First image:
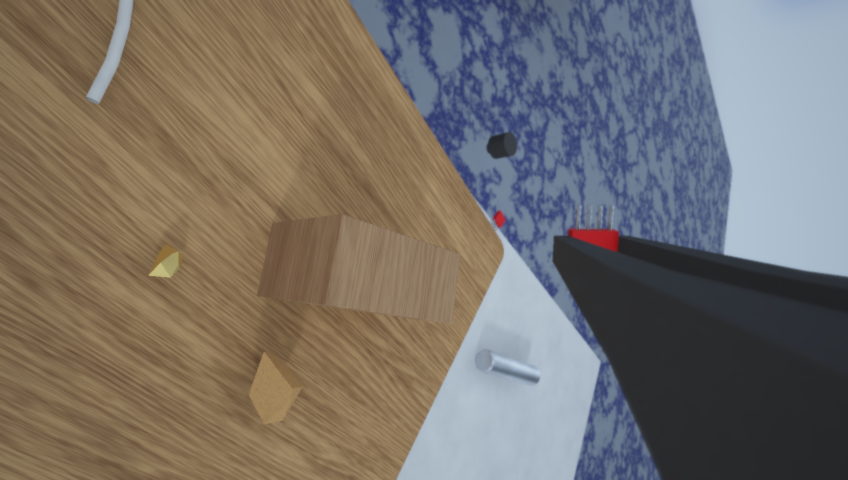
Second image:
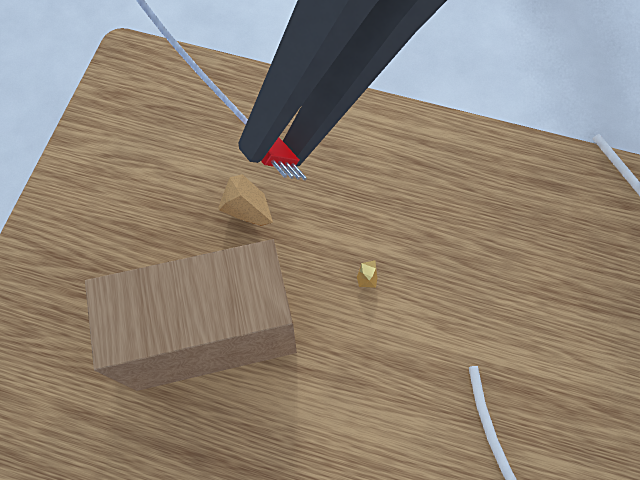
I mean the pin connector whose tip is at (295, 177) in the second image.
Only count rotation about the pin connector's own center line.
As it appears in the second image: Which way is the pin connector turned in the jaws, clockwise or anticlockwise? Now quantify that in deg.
1° clockwise

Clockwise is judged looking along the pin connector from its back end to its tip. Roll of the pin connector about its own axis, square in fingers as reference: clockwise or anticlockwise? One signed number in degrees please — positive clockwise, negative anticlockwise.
-1
